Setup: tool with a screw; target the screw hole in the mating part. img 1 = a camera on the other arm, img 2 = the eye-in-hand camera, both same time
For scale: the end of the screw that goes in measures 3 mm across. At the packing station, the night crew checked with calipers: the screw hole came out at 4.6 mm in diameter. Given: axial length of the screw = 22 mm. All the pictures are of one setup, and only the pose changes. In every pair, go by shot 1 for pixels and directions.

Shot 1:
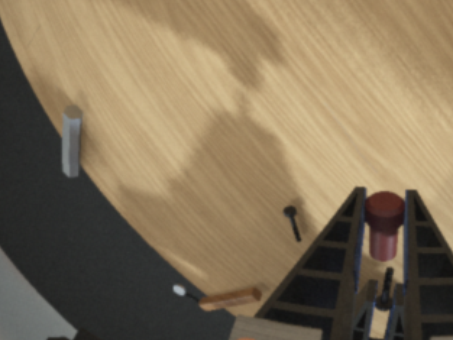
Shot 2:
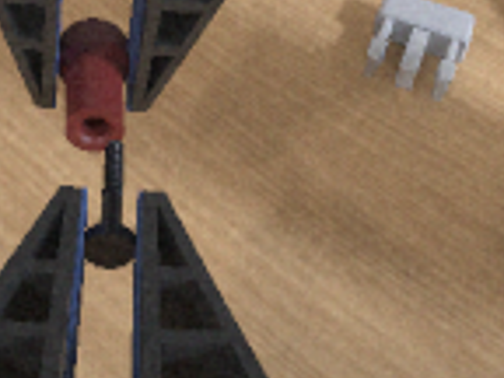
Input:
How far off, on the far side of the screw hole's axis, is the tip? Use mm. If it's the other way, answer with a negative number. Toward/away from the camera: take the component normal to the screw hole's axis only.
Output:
-3
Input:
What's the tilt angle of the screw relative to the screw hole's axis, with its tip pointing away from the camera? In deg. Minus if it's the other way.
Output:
3
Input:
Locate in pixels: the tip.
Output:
(390, 269)
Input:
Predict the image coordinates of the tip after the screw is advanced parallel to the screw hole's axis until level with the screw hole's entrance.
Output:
(390, 257)
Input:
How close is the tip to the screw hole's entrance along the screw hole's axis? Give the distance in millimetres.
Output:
7 mm

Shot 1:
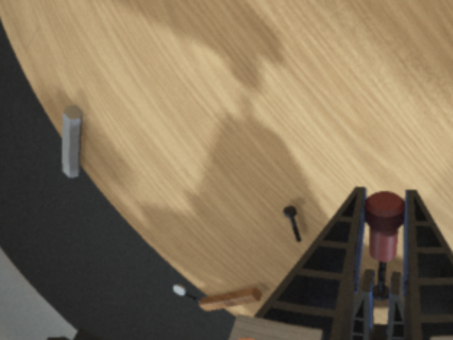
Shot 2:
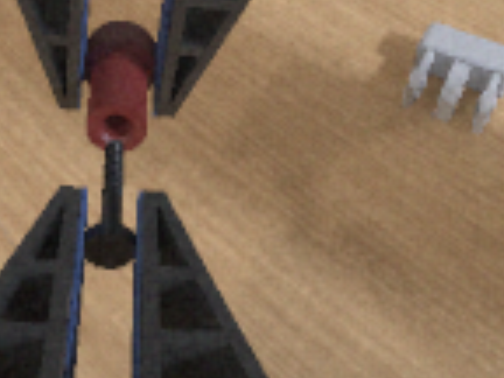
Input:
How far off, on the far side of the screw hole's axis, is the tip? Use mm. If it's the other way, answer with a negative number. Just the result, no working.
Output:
0
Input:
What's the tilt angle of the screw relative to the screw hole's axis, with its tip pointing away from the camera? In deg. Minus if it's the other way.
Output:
0
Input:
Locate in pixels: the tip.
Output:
(382, 259)
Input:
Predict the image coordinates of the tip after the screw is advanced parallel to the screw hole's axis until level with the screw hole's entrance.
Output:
(382, 251)
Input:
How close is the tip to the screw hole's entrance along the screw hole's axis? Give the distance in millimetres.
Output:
4 mm

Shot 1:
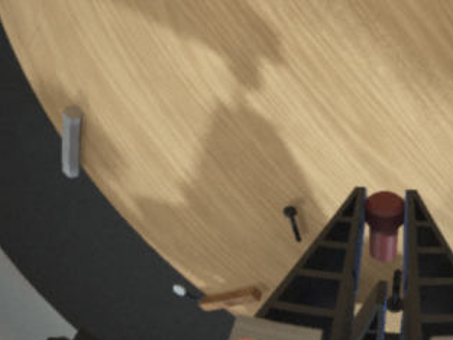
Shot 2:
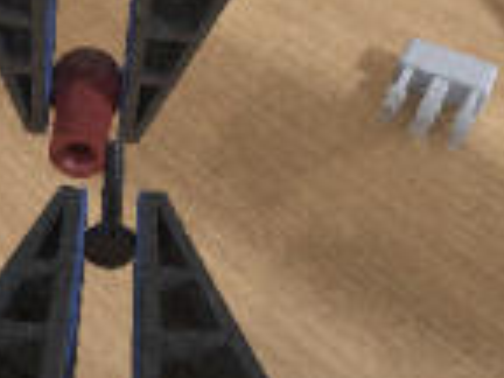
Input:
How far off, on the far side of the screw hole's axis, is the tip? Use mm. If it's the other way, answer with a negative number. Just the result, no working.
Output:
-6
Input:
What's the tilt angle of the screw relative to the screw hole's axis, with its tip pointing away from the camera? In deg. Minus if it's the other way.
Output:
0
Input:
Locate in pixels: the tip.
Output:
(398, 272)
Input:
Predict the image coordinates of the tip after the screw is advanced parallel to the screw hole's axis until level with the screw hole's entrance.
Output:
(398, 265)
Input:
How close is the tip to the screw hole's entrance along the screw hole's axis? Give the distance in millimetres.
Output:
4 mm

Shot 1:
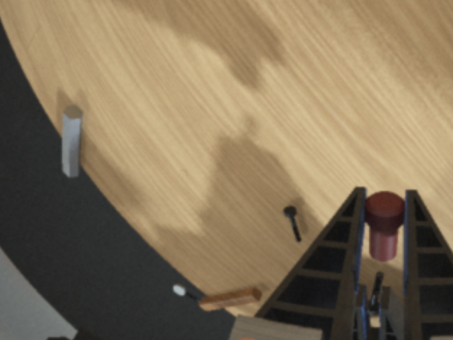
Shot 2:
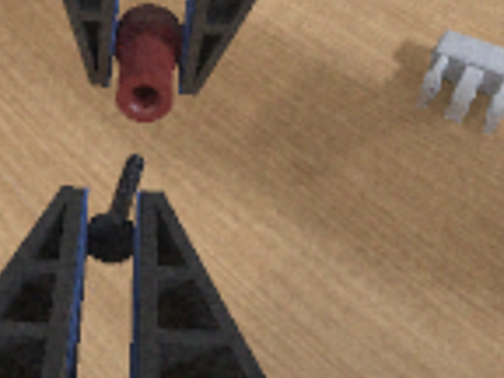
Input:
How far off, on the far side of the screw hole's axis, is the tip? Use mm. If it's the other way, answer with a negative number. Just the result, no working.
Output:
2
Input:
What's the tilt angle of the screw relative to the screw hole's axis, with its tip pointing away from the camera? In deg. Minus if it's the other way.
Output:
8
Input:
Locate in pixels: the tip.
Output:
(380, 273)
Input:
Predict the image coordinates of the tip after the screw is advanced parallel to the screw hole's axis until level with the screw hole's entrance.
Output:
(381, 248)
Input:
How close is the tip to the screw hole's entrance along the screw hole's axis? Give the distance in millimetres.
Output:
15 mm

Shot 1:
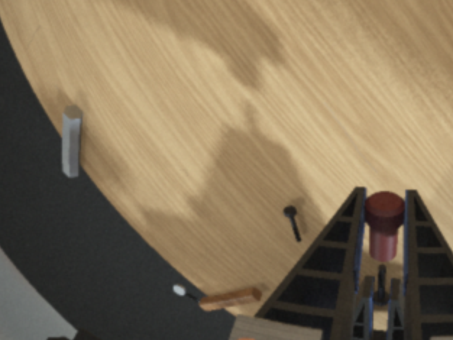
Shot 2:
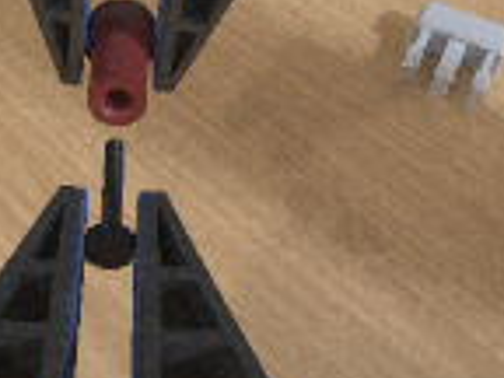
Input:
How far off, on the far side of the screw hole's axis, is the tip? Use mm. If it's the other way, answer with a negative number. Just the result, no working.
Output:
1
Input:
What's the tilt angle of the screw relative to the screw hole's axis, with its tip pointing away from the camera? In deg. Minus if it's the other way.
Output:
0
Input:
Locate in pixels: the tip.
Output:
(382, 266)
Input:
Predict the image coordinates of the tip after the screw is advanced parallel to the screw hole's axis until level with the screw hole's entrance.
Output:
(383, 250)
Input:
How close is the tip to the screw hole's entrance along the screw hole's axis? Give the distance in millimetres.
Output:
9 mm
